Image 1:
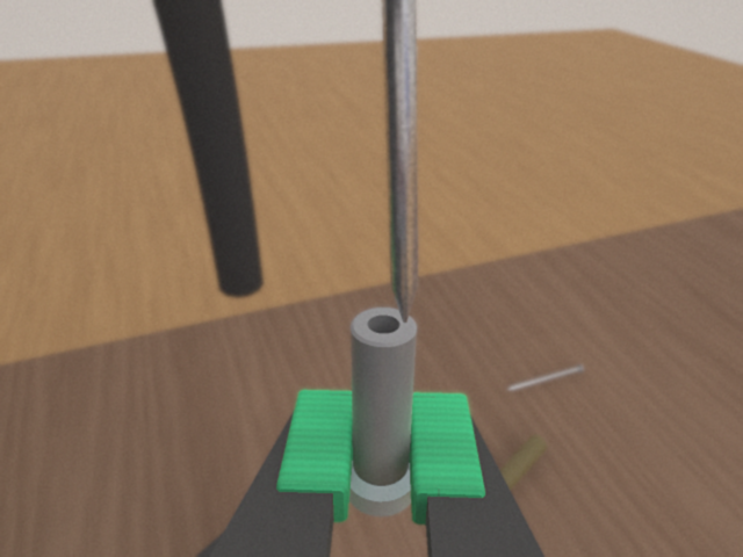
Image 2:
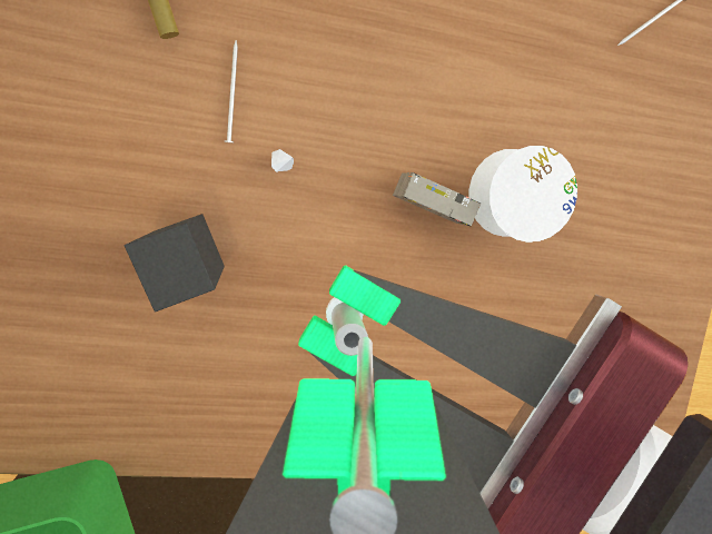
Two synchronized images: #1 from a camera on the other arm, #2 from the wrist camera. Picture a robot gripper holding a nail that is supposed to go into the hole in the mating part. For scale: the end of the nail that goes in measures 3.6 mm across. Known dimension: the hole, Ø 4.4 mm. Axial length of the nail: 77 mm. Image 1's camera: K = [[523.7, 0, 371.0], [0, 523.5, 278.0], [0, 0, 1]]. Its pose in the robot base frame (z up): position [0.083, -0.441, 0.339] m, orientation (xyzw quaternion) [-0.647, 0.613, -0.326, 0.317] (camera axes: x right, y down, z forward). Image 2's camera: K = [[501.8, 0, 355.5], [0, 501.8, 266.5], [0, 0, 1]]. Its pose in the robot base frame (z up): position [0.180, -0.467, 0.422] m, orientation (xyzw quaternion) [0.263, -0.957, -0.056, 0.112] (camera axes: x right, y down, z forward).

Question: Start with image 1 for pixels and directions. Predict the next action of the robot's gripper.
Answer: Swing the nail's rear end 3 degrees to the right and 5 degrees nearer to the camera, pivoting on its tip. Move the nail 2.8 mm to the left and 2.2 mm further from the camera. Then push it straight in.
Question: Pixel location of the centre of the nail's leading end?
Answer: (405, 321)
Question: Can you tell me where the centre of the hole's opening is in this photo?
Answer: (383, 324)
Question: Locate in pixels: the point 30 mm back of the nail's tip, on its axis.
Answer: (400, 76)
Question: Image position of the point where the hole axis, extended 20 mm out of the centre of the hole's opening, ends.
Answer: (386, 184)
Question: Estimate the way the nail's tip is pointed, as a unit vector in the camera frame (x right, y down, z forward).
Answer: [0.04, 0.91, 0.42]
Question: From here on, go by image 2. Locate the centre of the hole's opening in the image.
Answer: (351, 340)
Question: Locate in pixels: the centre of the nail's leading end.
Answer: (365, 337)
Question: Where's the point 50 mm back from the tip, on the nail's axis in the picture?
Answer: (364, 419)
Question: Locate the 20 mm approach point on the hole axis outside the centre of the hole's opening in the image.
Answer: (358, 364)
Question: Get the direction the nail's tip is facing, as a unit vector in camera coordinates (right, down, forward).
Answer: [0.02, -0.14, 0.99]
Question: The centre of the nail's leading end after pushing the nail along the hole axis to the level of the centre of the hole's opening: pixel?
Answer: (364, 335)
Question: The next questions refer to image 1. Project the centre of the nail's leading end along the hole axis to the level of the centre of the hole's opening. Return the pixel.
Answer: (404, 334)
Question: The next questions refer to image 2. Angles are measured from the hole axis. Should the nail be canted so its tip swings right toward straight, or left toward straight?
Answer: Left
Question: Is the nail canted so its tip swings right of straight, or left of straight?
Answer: Right
